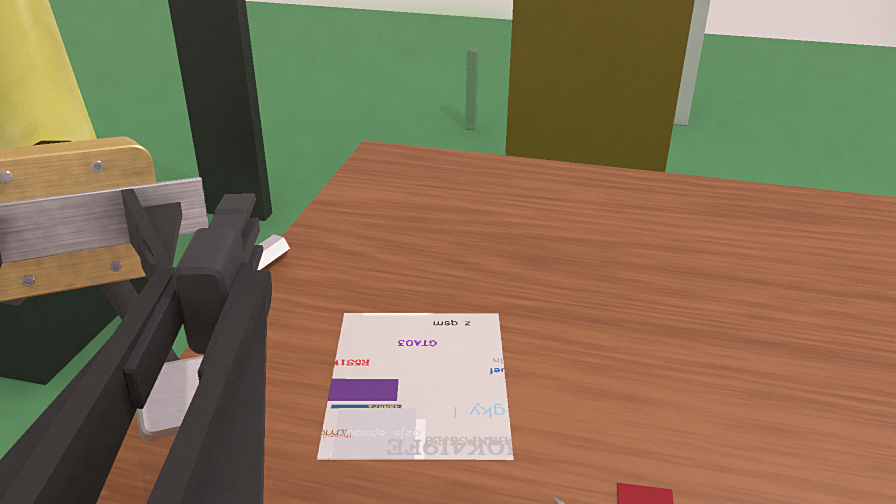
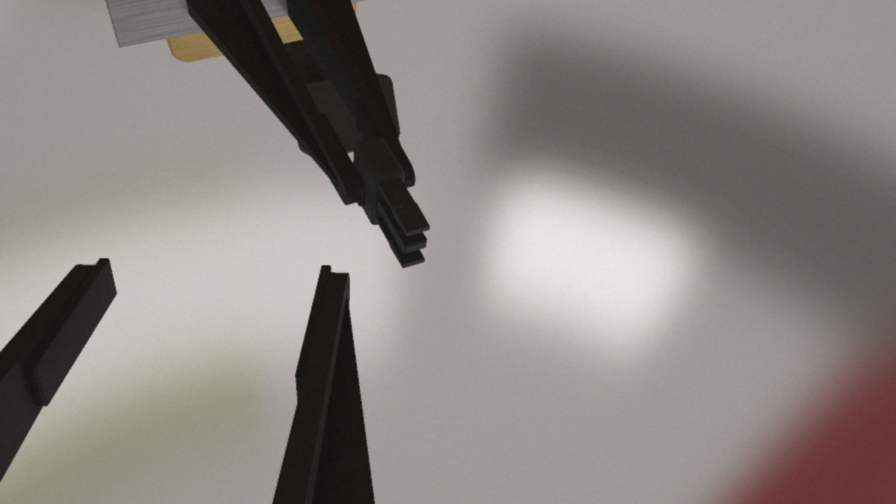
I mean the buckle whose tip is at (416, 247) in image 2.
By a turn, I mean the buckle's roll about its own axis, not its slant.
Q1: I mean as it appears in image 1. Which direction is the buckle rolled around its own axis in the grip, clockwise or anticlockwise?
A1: Anticlockwise
